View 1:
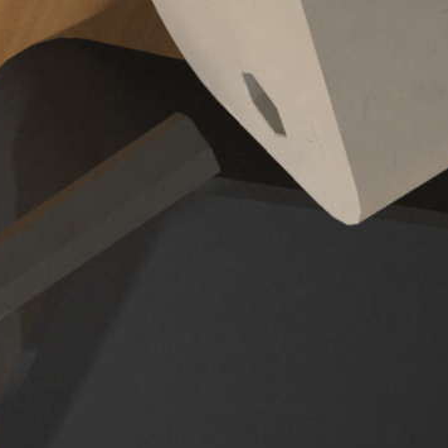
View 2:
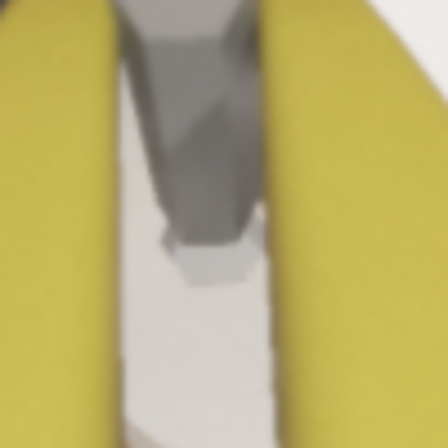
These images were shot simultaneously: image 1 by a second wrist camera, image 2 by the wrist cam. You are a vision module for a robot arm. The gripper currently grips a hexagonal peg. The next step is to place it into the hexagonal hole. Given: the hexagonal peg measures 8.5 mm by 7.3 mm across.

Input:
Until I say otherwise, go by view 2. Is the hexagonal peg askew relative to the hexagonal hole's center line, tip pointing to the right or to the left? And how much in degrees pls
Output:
Right, 1.1°
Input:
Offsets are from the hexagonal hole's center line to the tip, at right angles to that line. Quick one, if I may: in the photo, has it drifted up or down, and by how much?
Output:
Up, 0.9 mm
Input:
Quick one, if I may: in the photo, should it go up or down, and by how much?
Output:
Down, 0.9 mm
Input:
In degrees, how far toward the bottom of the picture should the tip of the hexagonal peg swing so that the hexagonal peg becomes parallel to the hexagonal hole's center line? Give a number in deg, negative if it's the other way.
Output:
1.2
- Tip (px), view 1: [199, 140]
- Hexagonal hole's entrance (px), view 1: [263, 105]
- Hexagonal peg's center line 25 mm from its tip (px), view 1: [15, 265]
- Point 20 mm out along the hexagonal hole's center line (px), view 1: [108, 203]
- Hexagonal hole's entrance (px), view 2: [214, 235]
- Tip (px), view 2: [209, 201]
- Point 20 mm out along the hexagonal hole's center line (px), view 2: [212, 170]
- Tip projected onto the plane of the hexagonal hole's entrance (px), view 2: [210, 224]
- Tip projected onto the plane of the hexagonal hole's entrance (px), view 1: [259, 102]
